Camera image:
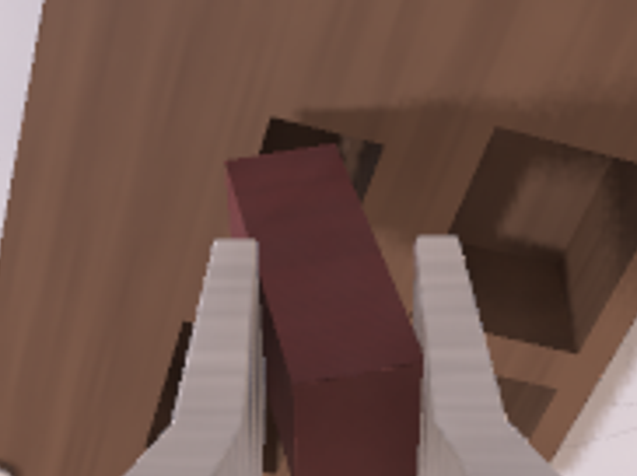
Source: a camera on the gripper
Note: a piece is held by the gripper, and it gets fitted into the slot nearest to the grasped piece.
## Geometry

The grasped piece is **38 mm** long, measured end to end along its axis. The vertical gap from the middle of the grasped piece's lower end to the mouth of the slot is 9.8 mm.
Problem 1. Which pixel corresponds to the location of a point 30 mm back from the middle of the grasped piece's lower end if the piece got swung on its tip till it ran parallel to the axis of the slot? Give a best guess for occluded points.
[275, 372]
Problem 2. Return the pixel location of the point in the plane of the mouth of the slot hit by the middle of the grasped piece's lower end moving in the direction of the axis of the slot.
[284, 165]
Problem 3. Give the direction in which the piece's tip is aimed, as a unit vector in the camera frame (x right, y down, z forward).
[-0.23, -0.63, 0.74]
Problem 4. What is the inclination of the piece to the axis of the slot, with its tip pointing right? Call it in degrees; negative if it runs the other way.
-13.7
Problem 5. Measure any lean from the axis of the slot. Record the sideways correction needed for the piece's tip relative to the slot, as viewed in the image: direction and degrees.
Right, 13.7°
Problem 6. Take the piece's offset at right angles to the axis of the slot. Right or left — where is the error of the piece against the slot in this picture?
Left
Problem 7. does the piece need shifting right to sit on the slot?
yes
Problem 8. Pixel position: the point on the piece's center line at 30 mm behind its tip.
[341, 379]
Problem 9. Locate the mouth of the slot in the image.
[306, 191]
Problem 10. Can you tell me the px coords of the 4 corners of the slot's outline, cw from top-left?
[270, 116], [384, 145], [340, 259], [232, 234]
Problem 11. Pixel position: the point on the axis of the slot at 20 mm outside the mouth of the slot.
[305, 285]
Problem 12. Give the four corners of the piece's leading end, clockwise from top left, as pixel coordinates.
[224, 159], [334, 142], [335, 253], [232, 271]
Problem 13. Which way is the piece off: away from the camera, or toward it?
toward
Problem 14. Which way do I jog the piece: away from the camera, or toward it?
away
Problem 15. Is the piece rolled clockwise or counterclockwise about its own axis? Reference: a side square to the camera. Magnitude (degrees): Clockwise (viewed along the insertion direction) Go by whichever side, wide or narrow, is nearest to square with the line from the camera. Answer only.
Clockwise, 12.9 degrees
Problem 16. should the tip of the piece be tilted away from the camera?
yes
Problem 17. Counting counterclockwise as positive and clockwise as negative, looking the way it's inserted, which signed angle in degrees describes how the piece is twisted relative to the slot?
17.7°
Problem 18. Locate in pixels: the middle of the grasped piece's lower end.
[282, 208]
